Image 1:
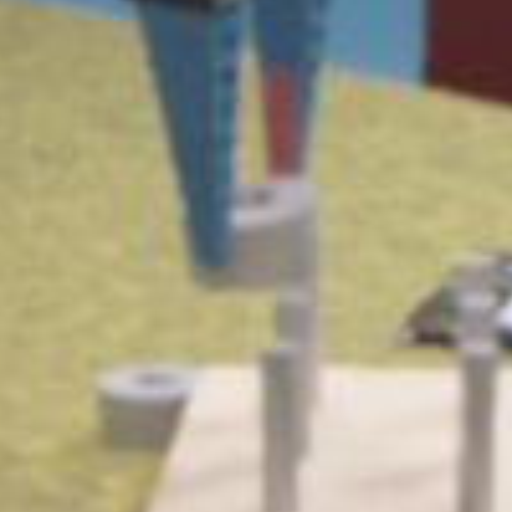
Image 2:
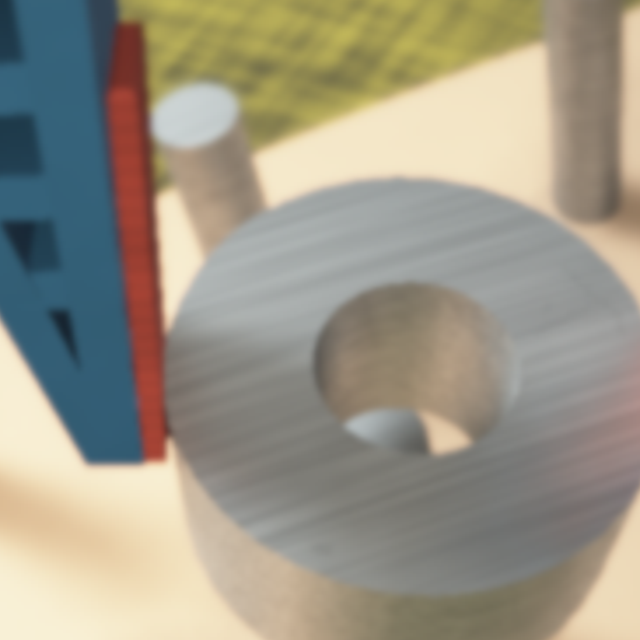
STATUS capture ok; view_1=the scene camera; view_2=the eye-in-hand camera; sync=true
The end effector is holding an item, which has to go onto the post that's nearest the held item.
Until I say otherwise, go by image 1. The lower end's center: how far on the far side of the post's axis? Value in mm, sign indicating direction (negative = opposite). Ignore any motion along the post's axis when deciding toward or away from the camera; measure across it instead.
1.2
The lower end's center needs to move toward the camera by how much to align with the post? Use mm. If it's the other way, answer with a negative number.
1.2
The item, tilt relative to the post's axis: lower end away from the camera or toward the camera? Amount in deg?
8.4 degrees away
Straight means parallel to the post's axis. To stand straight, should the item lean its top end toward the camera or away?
away
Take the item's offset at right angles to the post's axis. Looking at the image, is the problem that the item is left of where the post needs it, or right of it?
It's left of it.
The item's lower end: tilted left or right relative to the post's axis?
right
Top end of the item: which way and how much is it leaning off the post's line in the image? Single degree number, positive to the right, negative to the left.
-4.9°
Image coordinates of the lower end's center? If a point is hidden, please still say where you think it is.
(255, 267)
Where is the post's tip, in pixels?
(291, 298)
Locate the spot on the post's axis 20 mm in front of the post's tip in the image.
(290, 205)
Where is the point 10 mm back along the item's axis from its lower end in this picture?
(250, 222)
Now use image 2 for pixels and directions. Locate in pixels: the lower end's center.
(400, 484)
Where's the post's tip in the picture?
(375, 442)
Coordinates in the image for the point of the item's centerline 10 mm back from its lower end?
(411, 408)
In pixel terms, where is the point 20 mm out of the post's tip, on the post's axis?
(336, 284)
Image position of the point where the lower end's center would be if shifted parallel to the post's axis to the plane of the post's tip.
(410, 527)
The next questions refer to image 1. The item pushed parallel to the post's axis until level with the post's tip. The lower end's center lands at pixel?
(256, 297)
